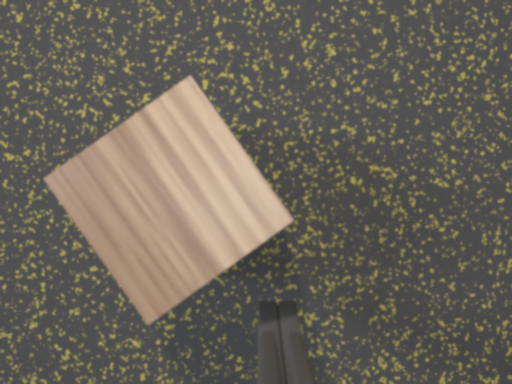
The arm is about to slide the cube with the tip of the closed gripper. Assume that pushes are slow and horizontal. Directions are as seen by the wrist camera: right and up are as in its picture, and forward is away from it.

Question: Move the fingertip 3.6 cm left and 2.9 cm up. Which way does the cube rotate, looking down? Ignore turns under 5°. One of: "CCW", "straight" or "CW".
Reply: CW

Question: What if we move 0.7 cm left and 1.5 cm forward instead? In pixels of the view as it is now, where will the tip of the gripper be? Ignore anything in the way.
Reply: (256, 295)

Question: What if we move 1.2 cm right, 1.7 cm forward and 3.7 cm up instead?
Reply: (299, 210)
